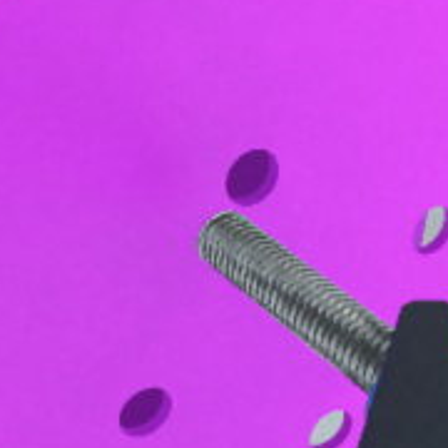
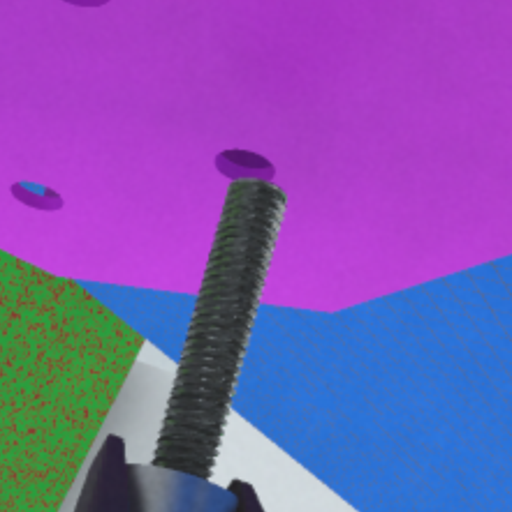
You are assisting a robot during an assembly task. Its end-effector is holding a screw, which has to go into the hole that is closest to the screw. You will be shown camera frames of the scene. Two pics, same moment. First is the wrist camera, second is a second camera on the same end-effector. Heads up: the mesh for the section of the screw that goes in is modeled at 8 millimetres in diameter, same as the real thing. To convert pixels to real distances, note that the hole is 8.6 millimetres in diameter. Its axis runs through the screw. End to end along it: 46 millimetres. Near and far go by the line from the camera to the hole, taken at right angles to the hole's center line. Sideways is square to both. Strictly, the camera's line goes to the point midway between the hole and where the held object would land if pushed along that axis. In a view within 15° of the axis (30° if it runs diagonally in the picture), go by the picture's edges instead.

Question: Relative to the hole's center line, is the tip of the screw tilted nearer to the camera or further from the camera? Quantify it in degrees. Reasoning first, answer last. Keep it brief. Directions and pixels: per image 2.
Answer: If it were straight, the screw would be seen about 61° from end-on
It's seen about 63° from end-on
Its rear end leans 63 - 61 = 2° further from the camera, so its tip points nearer to the camera
Answer: nearer, 2°
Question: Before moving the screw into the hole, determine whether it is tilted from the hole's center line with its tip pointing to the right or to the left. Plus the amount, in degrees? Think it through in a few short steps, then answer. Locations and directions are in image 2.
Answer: Tip at (258, 191)
30 mm back along its center line: (197, 410)
If it were straight, that would be at (205, 408)
The difference has a component of 6.8 px to the left
At about 8.28 px/mm, that's 6.8 / 8.28 = 0.8 mm
Its rear end leans asin(0.8 / 30) = 2° that way, so its tip points to the right
Answer: right, 2°
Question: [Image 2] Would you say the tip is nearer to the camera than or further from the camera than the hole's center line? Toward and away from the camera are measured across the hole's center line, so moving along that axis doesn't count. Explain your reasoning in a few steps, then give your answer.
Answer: Image 2: tip at (258, 191), hole at (244, 167)
Image 1: tip at (220, 236), hole at (252, 177)
Let g be the gap along the axis, d the offset away from image 2's camera, and s the offset to the right in image 2
s ≈ 2.6 mm
In image 2 it looks 2.5 mm out along the axis: 0.86 g + 0.5 d = 2.5
In image 1 it looks 8.5 mm across the axis (down is positive): -0.94 d - 0.34 s = 8.5
Solving: g = 8.7 mm, d = -10.0 mm
Answer: nearer
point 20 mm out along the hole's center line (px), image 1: (334, 242)
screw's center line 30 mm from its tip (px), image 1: (363, 347)
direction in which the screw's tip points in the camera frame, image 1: [-0.64, -0.50, 0.59]
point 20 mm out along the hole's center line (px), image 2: (211, 297)
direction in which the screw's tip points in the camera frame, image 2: [0.27, -0.94, 0.21]
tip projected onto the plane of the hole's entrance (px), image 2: (273, 132)
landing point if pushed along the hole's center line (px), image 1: (187, 207)
